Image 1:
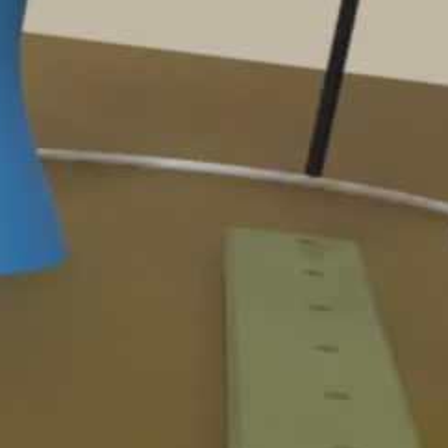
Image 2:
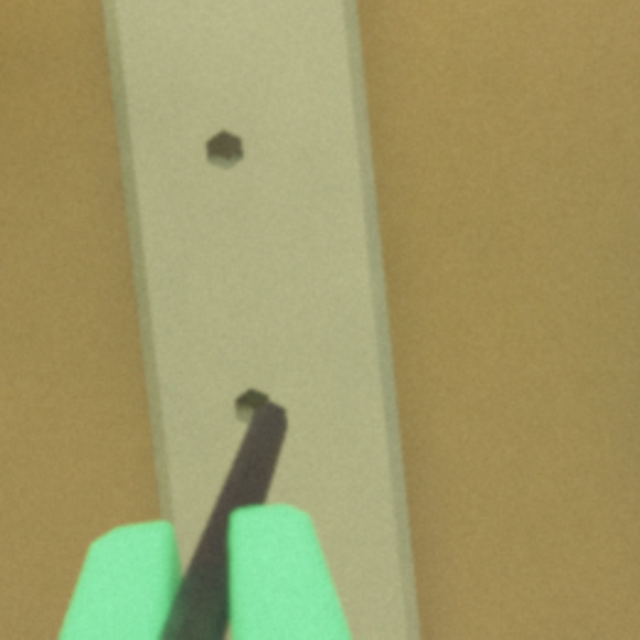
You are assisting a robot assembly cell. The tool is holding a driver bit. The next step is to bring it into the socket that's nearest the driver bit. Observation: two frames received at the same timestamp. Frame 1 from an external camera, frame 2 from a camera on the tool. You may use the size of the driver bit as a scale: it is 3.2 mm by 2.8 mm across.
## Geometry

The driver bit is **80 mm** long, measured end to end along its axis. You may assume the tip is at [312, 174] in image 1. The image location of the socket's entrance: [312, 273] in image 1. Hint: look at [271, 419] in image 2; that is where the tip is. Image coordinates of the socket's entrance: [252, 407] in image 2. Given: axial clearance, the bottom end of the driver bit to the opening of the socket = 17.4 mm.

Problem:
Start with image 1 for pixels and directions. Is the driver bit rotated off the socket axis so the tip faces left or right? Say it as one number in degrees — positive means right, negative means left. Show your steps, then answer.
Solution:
Tip at [312, 174]
20 mm back along its center line: [337, 58]
If it were straight, that would be at [329, 50]
The difference has a component of 9.0 px right
At about 6.3 px/mm, that's 9.0 / 6.3 = 1.4 mm
Its rear end leans asin(1.4 / 20) = 4° that way, so its tip points left
Final answer: -4
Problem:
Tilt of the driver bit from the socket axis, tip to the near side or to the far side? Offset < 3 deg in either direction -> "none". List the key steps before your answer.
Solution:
If it were straight, the driver bit would be seen about 81° from end-on
It's seen about 68° from end-on
Its rear end leans 81 - 68 = 13° to the near side, so its tip points to the far side
Final answer: far side
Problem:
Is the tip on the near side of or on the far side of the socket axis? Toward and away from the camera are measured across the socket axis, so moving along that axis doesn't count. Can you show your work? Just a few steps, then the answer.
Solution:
Image 1: tip at [312, 174], socket at [312, 273]
Image 2: tip at [271, 419], socket at [252, 407]
Let g be the gap along the axis, d the offset away from image 1's camera, and s the offset to the right in image 1
s ≈ -2.2 mm
In image 1 it looks 15.7 mm out along the axis: 0.98 g + 0.2 d = 15.7
In image 2 it looks 1.0 mm out along the axis: 0.42 g + 0.9 d + 0.07 s = 1.0
Solving: g = 17.4 mm, d = -6.8 mm
Final answer: near side
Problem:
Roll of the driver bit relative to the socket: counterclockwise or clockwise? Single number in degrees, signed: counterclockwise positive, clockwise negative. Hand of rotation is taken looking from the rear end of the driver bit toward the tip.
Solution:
0
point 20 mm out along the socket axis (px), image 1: [328, 154]
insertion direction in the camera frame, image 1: [-0.11, 0.93, 0.34]
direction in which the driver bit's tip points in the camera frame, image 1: [-0.16, 0.82, 0.55]
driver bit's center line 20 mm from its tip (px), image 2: [248, 483]
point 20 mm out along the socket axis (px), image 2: [248, 513]
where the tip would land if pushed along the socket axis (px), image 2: [271, 339]
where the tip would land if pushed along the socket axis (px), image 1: [297, 279]
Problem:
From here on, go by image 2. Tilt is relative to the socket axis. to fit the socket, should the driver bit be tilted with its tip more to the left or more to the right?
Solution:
left
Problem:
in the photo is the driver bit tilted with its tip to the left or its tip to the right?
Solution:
right
